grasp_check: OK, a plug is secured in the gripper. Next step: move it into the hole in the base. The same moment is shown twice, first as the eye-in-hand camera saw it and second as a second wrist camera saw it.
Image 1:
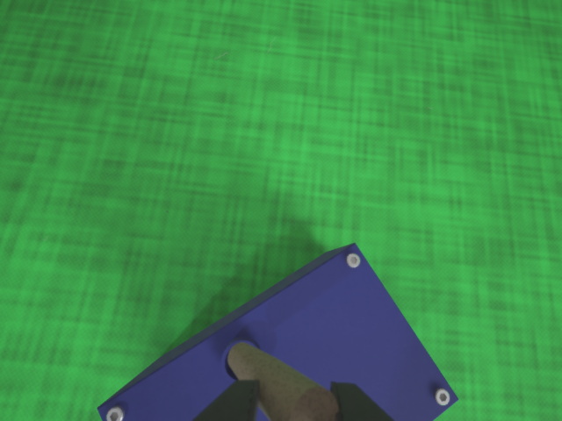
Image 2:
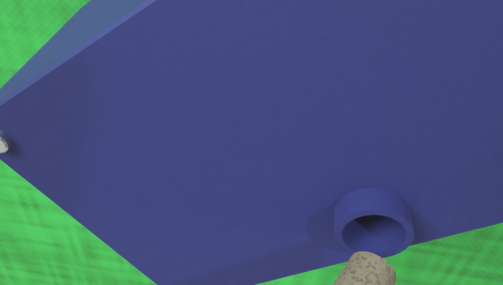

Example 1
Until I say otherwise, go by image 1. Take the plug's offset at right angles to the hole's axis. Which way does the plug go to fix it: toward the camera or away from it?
Away from the camera, 3.3 mm.
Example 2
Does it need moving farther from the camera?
Yes.
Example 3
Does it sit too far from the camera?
No.
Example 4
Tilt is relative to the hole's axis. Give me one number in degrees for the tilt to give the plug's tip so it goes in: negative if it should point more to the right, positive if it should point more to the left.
-24°
